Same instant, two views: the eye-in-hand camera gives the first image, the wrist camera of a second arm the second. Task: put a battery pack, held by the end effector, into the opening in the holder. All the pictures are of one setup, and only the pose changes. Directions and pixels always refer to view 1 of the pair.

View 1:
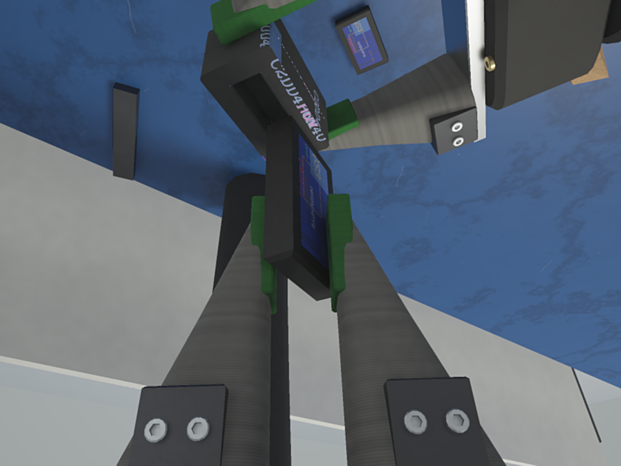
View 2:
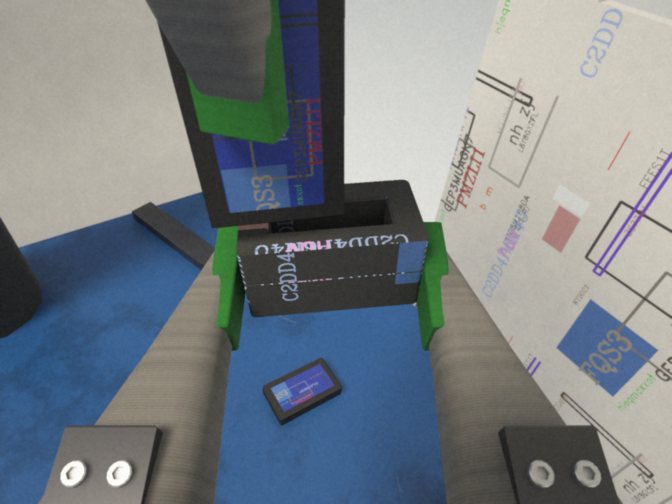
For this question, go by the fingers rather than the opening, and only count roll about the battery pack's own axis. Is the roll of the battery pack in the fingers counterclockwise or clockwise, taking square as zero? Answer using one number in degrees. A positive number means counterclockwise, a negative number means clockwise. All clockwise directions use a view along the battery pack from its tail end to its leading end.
27
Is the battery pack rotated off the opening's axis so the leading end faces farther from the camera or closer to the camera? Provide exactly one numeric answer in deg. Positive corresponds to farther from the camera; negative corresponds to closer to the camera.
0
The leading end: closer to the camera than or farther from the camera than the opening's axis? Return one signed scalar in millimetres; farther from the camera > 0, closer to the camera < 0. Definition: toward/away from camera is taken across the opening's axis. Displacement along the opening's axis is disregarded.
9
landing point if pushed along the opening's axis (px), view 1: (300, 134)
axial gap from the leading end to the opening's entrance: 6 mm

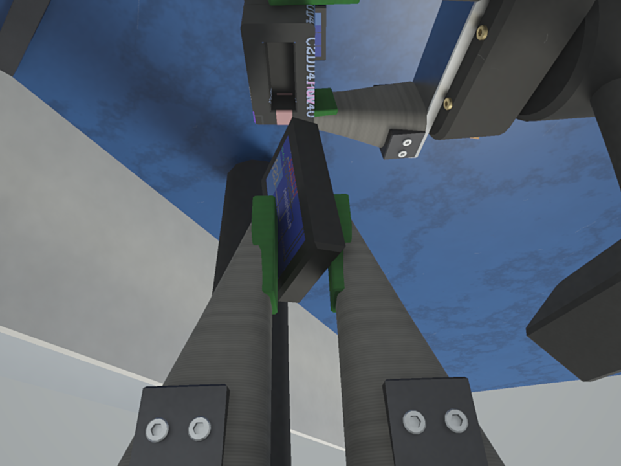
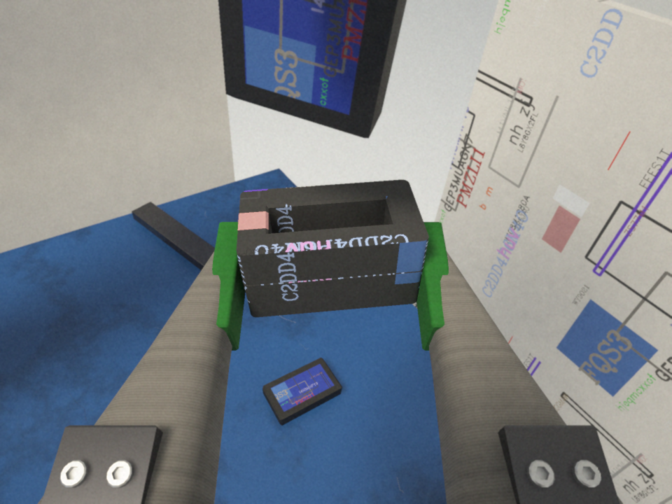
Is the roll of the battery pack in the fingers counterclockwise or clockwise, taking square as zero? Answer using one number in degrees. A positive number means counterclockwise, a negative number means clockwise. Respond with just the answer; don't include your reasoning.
-24
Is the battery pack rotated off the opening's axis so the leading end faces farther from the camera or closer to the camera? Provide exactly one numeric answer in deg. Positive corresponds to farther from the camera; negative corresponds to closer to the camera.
7
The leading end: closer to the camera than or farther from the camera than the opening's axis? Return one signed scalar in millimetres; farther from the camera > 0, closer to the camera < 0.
5
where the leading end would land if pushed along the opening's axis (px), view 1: (289, 90)
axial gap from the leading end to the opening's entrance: 31 mm

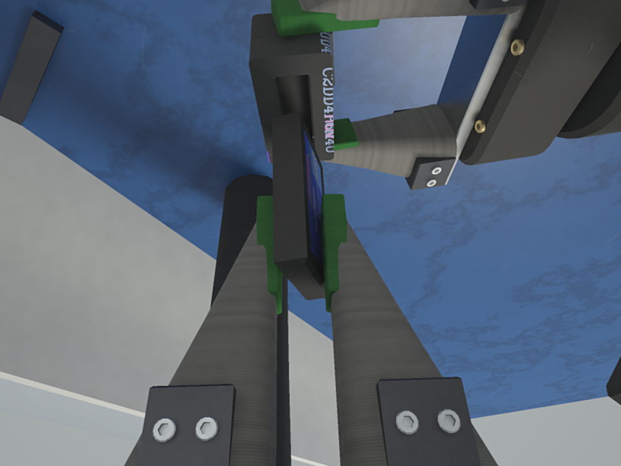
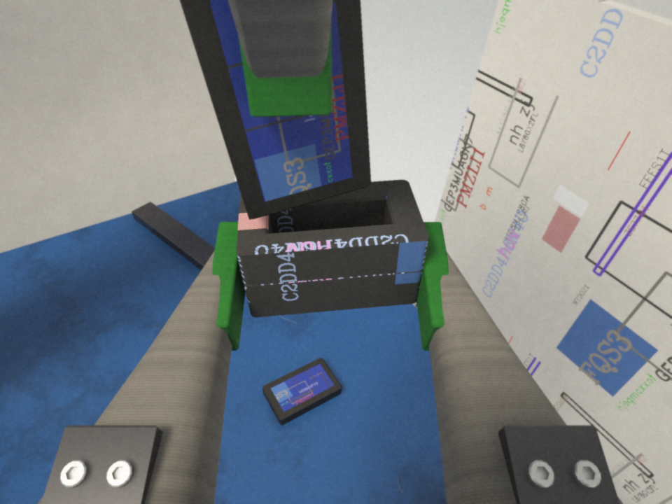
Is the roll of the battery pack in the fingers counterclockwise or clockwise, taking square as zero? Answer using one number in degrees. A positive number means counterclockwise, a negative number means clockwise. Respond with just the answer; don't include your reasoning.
15
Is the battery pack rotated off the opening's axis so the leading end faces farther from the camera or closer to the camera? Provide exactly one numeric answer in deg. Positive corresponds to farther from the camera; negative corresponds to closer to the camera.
-5
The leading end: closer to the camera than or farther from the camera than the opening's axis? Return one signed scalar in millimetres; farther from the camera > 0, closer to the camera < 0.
5
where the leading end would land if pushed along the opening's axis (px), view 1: (298, 127)
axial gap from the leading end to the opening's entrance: 7 mm

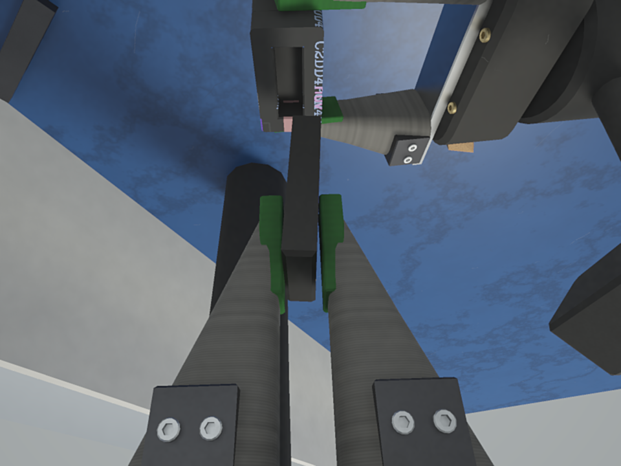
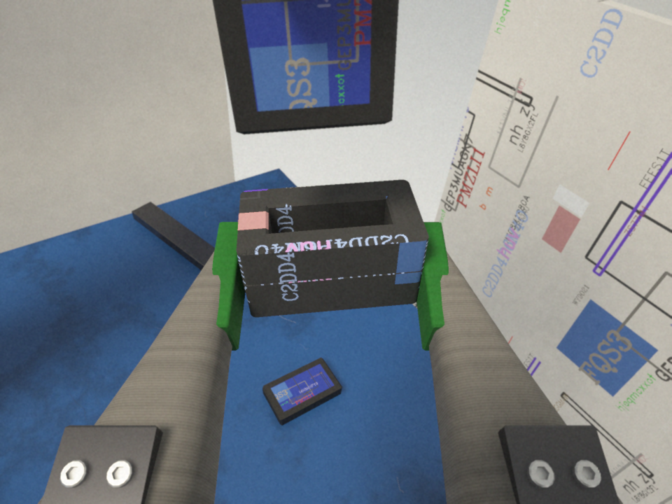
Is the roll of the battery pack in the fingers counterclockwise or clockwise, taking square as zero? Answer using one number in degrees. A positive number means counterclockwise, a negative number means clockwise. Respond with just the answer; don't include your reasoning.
0
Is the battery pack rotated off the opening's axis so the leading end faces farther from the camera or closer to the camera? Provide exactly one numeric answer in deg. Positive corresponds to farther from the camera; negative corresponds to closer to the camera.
-1
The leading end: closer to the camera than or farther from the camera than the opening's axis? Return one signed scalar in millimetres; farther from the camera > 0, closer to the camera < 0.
3
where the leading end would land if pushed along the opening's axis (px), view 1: (305, 92)
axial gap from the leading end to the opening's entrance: 29 mm
